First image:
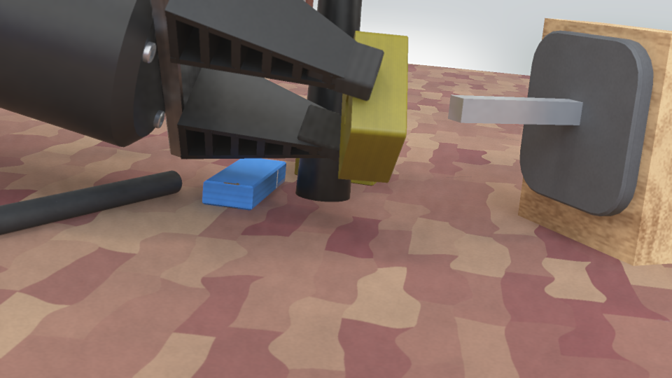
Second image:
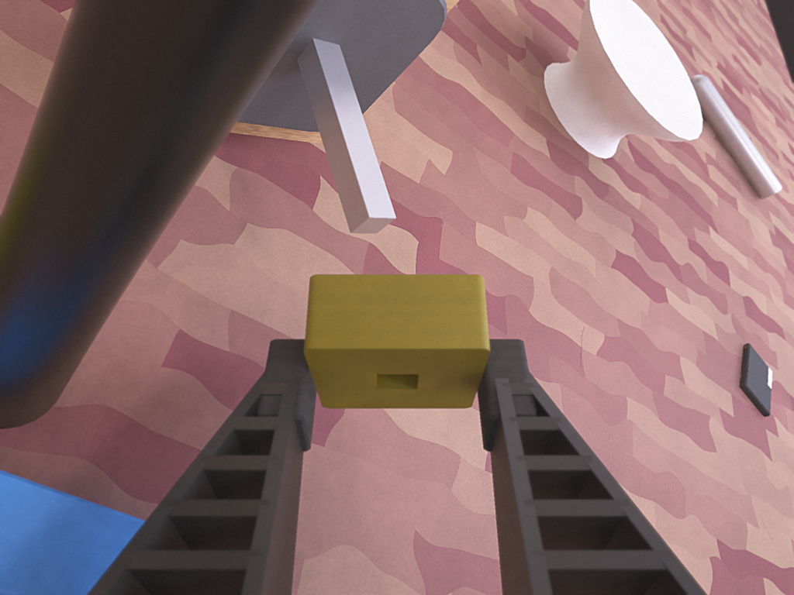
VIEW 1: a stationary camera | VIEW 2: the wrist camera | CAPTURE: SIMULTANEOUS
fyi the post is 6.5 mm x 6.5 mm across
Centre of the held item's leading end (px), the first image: (398, 111)
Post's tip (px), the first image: (455, 108)
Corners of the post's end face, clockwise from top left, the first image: (450, 94), (463, 98), (460, 122), (447, 118)
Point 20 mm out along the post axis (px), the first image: (389, 107)
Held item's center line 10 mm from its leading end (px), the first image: (359, 108)
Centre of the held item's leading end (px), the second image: (397, 313)
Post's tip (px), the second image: (373, 225)
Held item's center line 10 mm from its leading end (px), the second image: (397, 363)
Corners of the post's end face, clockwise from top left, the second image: (350, 233), (369, 217), (396, 218), (376, 233)
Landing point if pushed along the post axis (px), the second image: (370, 228)
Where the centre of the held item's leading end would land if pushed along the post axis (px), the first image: (455, 112)
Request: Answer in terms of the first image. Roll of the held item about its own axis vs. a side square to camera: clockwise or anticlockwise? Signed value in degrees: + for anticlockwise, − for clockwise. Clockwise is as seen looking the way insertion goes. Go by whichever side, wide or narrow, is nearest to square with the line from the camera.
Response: 29
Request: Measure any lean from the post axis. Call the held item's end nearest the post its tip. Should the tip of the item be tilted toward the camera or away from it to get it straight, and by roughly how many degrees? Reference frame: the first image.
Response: Away from the camera, 22°
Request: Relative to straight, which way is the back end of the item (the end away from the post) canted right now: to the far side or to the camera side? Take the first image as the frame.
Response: Far side
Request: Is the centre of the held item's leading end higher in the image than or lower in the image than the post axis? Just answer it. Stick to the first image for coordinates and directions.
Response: Lower
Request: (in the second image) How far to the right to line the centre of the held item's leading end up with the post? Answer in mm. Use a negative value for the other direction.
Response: 0.7
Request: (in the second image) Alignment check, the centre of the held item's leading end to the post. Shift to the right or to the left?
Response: Right
